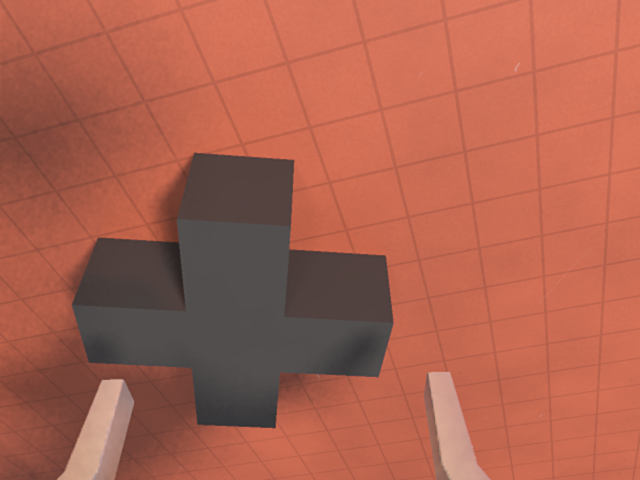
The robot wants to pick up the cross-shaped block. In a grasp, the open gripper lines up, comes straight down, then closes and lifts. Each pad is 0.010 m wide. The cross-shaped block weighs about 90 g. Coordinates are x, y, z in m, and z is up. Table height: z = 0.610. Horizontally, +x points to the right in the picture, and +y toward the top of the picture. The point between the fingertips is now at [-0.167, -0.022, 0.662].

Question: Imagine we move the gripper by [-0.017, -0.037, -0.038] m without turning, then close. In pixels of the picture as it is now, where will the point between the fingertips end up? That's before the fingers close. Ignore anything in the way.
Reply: [235, 348]

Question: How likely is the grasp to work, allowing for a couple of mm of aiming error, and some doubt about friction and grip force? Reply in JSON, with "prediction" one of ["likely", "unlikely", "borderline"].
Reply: {"prediction": "unlikely"}
